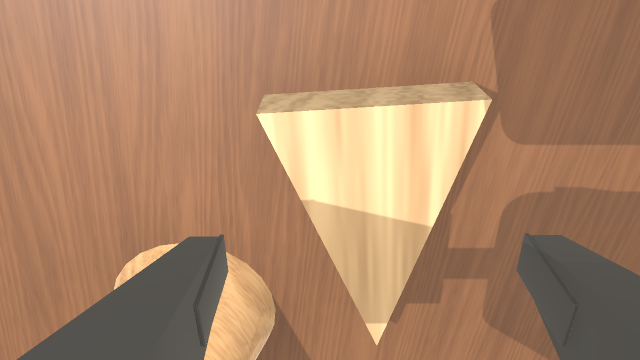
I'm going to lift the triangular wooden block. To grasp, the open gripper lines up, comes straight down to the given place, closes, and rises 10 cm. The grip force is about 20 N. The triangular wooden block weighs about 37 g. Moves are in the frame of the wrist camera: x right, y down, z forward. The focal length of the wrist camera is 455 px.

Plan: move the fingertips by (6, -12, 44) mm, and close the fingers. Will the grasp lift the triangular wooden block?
Yes

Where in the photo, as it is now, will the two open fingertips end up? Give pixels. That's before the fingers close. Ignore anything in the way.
(273, 197) and (480, 195)
